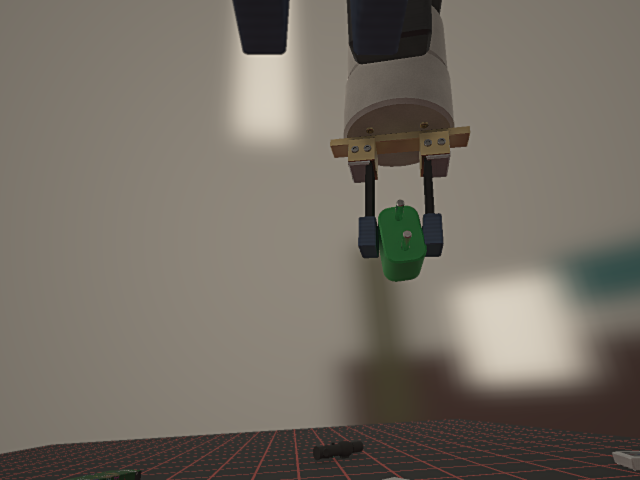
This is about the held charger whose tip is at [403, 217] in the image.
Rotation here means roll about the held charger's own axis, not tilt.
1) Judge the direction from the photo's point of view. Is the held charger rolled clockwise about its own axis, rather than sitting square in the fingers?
no
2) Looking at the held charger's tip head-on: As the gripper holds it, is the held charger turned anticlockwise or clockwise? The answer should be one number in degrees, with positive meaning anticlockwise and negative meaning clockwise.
10
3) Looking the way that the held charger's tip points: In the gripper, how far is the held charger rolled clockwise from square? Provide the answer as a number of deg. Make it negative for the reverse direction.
10
